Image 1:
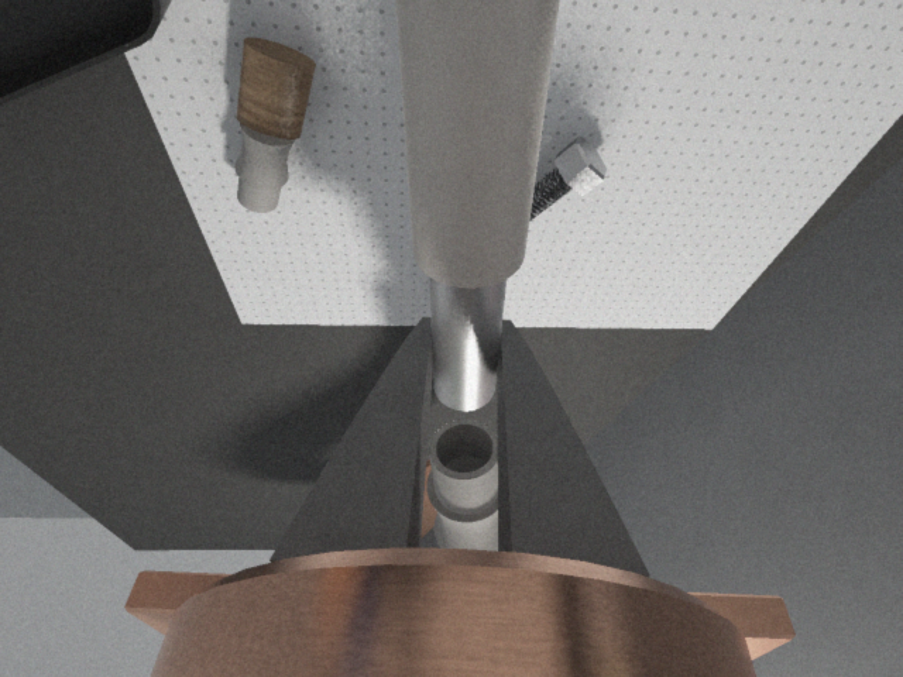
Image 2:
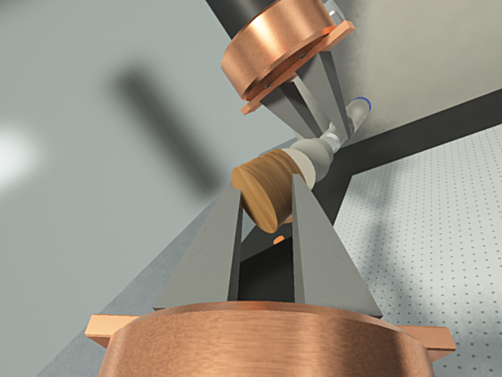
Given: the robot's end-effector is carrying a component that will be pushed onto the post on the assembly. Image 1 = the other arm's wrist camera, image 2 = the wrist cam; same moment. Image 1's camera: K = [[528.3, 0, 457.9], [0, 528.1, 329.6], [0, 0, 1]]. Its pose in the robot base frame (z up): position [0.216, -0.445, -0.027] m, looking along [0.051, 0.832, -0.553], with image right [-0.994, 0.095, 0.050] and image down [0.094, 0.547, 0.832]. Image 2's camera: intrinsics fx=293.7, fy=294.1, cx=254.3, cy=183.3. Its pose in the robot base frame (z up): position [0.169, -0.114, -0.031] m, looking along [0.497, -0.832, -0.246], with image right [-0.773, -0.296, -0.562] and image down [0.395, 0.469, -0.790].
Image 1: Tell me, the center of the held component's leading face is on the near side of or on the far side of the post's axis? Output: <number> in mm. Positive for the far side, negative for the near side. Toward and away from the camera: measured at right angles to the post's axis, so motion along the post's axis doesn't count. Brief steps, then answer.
Image 1: leading end at [464, 447], post at [464, 389]
Image 2: leading end at [316, 154], post at [328, 144]
Let g be the gap along the axis, d the offset away from image 1's camera, and s the offset to the right in image 1
s ≈ 0.6 mm
In image 1 it looks 17.5 mm out along the axis: 0.57 g - 0.82 d = 17.5
In image 2 it looks -1.4 mm across the axis (right is positive): 0.95 d + 0.31 s = -1.4
Solving: g = 28.3 mm, d = -1.7 mm
Answer: -1.7
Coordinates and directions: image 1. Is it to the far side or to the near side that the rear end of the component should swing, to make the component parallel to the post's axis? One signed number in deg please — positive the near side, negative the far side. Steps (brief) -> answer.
Leading end at [464, 447]
50 mm back along its center line: [470, 527]
If it were straight, that would be at [461, 513]
The difference has a component of 13.3 px to the near side
At about 2.68 px/mm, that's 13.3 / 2.68 = 5.0 mm
Its rear end leans asin(5.0 / 50) = 6° that way, so its leading end points to the far side
Answer: -6
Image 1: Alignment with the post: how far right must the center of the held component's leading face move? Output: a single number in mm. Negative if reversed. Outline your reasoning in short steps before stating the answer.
Leading end at [464, 447], post at [464, 389]
Gap along the axis ≈ 28.0 mm
Pushed straight on, it lands at [466, 394]
Its miss has a component of 2.3 px right
Scale that way ≈ 3.81 px/mm
Offset = 2.3 / 3.81 = 0.6 mm
Answer: -0.6
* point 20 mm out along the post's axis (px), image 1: [463, 428]
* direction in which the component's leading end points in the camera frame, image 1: [-0.05, -0.73, -0.68]
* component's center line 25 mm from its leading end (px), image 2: [304, 163]
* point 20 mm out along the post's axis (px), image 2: [320, 153]
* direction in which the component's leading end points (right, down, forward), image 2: [0.46, -0.29, 0.84]
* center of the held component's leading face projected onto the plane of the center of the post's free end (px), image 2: [327, 142]
